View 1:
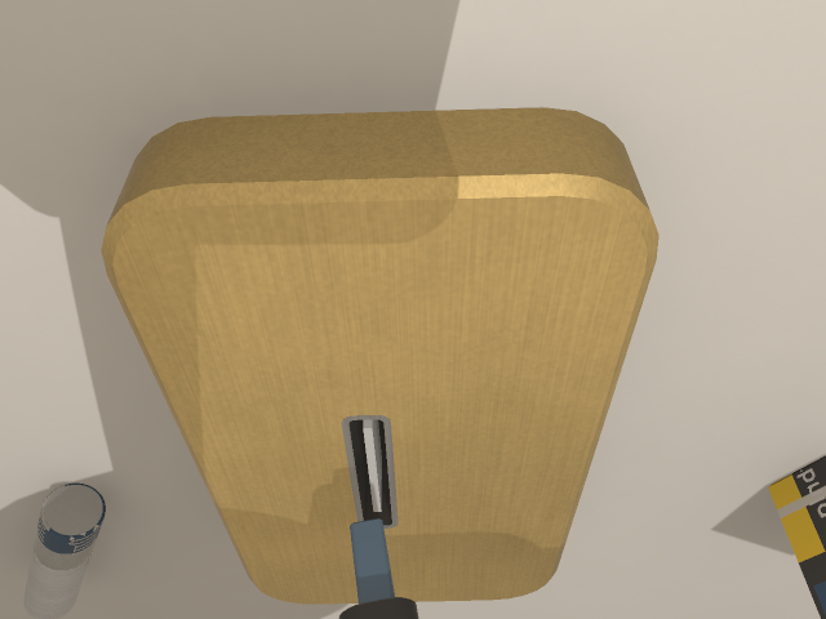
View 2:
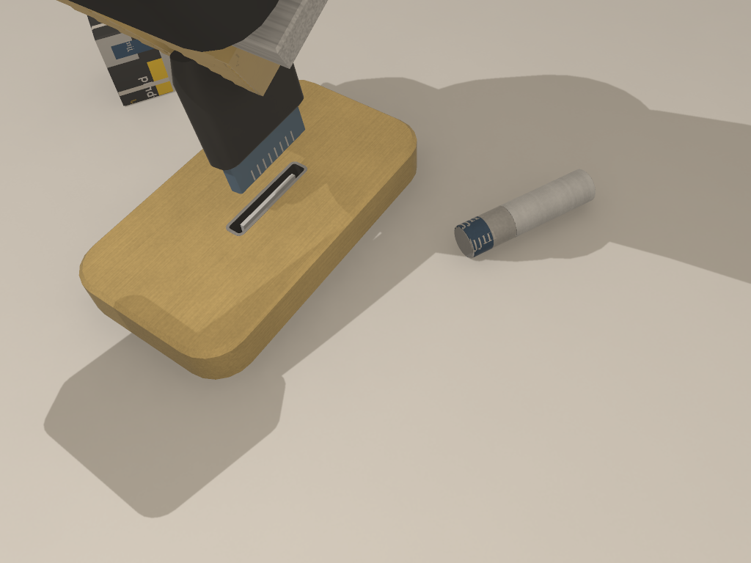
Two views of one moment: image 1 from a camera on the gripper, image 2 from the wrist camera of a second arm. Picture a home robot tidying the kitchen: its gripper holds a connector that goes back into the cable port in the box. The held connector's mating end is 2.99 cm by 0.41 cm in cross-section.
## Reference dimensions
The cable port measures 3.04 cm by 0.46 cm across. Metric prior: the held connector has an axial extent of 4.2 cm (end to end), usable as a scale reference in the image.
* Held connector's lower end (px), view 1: [375, 569]
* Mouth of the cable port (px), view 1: [372, 478]
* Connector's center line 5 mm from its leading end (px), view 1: [380, 605]
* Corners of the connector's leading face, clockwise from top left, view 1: [348, 522], [381, 516], [397, 607], [370, 612]
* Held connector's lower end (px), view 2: [269, 159]
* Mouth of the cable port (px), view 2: [267, 197]
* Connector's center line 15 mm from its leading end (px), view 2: [253, 117]
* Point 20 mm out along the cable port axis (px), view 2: [255, 148]
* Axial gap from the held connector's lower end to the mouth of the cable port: 12 mm
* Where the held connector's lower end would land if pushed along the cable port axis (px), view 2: [276, 187]
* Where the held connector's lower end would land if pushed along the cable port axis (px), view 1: [376, 493]
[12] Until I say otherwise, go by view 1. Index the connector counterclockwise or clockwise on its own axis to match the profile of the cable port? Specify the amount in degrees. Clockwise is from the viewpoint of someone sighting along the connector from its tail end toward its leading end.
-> 2 degrees clockwise
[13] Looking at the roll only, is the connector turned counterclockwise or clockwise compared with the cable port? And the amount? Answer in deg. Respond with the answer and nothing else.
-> 2 degrees counterclockwise
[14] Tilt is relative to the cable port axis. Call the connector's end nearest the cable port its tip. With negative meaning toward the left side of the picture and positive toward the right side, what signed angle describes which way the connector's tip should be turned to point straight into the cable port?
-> +8°
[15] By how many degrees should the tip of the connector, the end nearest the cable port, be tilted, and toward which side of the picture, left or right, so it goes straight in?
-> 8° to the right
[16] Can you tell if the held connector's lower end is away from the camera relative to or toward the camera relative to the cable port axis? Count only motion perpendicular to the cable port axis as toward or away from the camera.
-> Away
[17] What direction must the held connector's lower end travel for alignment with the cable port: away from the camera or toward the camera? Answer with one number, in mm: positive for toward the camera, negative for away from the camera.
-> +4
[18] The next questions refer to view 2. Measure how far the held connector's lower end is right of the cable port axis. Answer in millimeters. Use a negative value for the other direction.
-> +3
